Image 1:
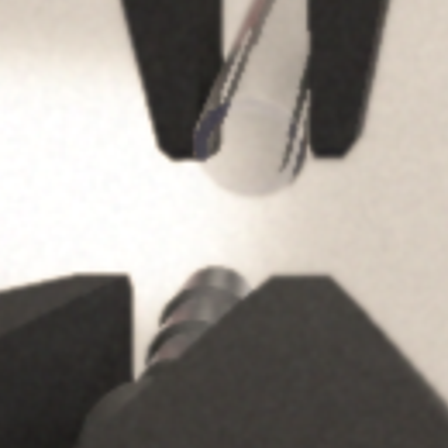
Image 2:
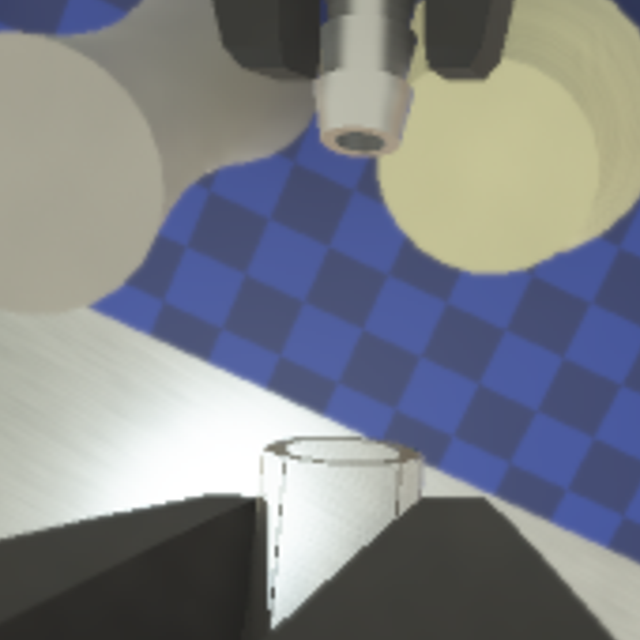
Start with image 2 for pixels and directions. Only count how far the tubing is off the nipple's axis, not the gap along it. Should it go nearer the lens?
No
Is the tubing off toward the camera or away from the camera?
toward the camera
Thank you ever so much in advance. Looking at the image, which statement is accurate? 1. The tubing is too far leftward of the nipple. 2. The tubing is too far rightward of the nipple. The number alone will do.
2
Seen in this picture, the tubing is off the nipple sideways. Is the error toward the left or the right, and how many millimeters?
Toward the right, 0.6 mm
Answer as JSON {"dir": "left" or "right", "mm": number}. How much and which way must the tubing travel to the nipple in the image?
{"dir": "left", "mm": 0.6}
